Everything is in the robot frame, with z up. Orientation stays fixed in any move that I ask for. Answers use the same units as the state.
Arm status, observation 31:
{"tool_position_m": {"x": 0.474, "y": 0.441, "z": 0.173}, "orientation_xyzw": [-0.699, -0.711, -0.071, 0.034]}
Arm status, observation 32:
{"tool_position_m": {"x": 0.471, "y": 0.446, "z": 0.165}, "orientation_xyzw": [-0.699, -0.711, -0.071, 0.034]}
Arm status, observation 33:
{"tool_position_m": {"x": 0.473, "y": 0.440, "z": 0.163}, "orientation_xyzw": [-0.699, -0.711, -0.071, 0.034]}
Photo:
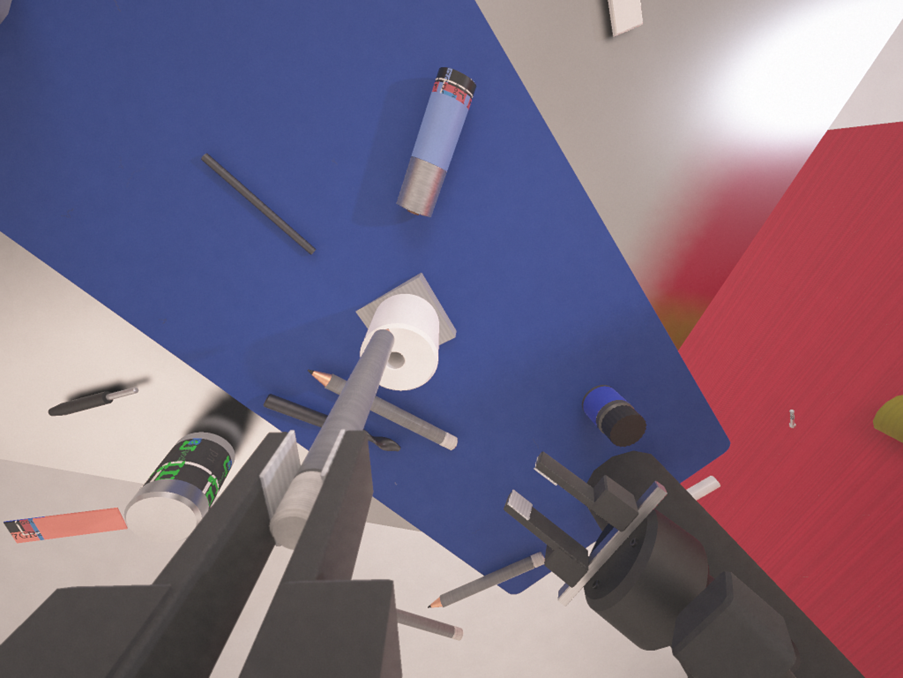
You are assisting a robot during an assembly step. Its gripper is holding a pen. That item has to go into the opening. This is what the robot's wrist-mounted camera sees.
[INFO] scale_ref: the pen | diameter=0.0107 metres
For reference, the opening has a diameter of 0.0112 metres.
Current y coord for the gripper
0.440 m

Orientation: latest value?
[-0.699, -0.711, -0.071, 0.034]

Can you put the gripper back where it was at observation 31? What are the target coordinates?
{"x": 0.474, "y": 0.441, "z": 0.173}
